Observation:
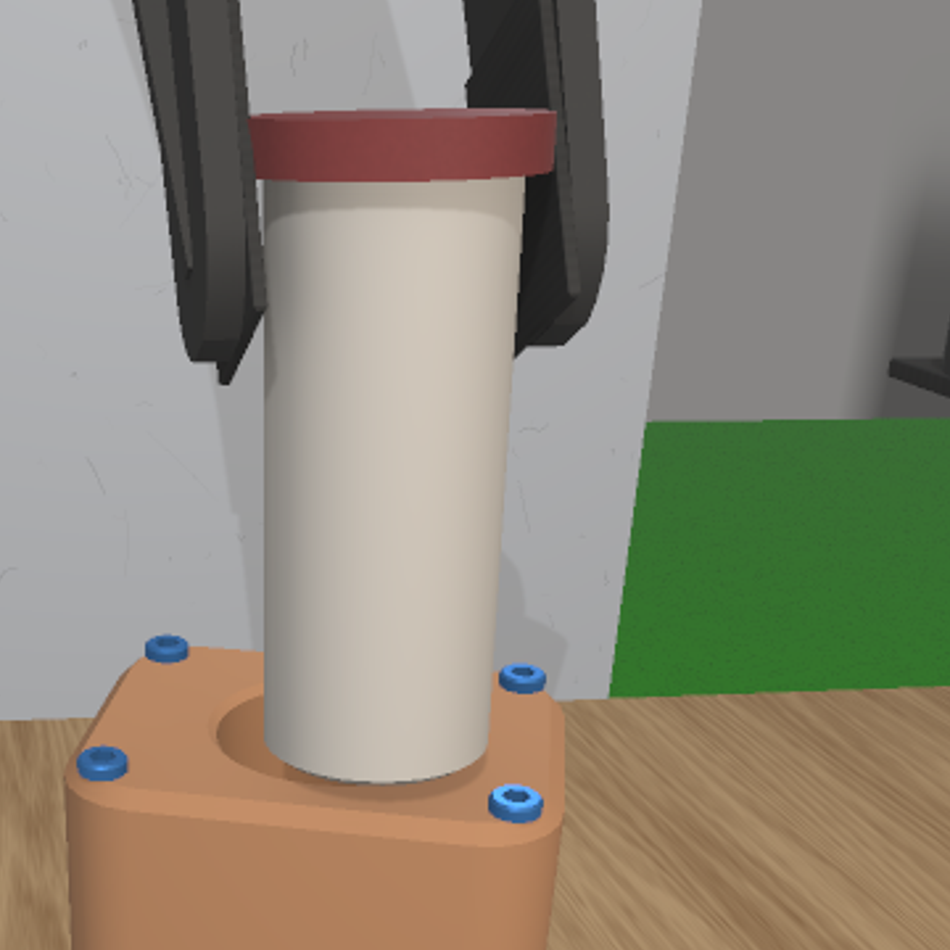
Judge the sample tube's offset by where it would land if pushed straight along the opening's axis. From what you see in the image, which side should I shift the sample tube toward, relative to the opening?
The left
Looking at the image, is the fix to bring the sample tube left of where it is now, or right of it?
The fix is to bring it left.
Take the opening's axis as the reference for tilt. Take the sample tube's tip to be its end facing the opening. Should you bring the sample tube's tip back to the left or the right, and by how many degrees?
The left, 2°
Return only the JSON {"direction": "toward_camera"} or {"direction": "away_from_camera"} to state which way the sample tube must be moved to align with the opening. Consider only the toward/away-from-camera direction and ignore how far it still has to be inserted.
{"direction": "away_from_camera"}
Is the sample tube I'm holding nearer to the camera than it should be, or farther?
It's nearer than it should be.
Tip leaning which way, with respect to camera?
Toward the camera.
